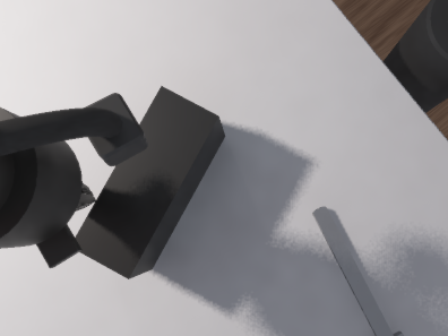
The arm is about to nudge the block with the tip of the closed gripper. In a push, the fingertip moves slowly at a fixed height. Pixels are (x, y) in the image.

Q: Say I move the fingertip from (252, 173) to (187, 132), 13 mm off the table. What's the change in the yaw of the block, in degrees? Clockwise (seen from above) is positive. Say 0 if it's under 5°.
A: -31
